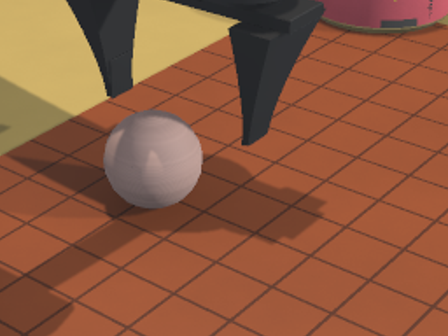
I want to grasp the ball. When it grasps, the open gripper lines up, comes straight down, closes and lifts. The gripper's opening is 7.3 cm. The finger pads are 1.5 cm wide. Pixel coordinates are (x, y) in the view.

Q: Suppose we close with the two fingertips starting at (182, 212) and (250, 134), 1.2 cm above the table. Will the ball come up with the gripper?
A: No
